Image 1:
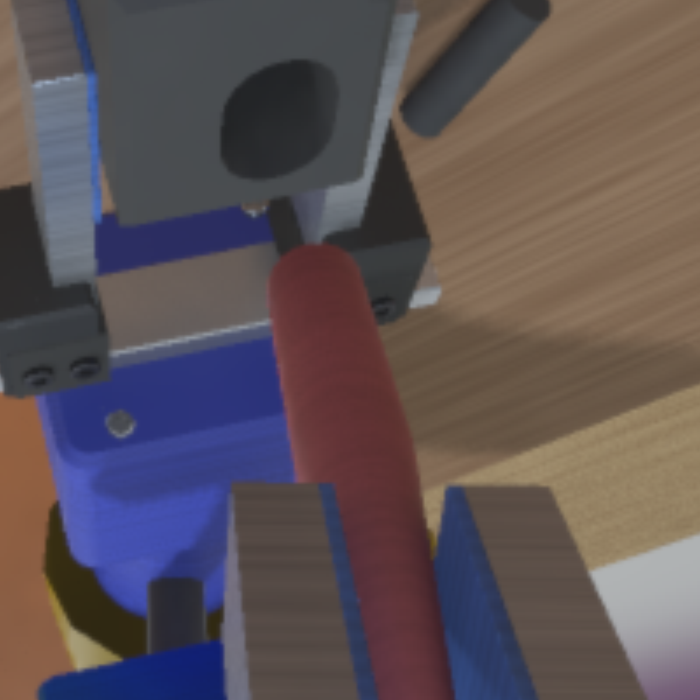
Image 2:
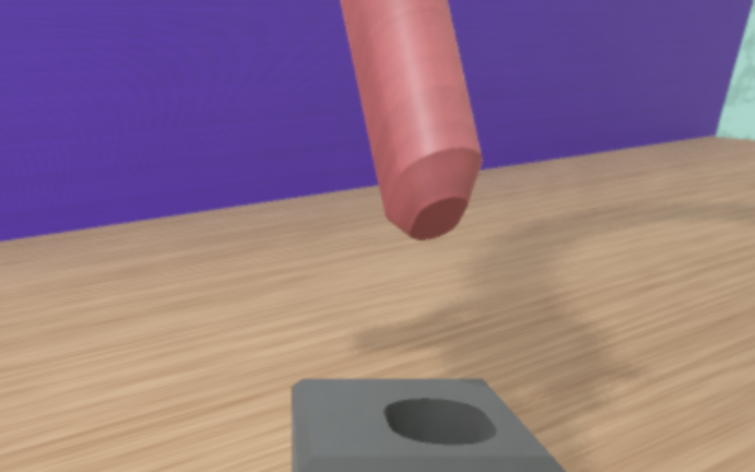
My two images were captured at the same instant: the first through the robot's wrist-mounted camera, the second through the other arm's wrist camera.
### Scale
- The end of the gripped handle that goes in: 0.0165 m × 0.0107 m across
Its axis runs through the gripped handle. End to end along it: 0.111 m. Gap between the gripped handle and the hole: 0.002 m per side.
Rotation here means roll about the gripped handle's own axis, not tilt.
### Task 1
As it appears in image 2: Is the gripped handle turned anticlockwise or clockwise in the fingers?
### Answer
Clockwise

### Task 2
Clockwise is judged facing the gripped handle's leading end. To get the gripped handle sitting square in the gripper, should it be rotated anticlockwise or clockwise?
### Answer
Anticlockwise

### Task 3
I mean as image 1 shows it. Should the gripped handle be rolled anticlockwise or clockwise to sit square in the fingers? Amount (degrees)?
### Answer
Clockwise, 11°

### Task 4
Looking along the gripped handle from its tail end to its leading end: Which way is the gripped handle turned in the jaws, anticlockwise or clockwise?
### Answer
Anticlockwise
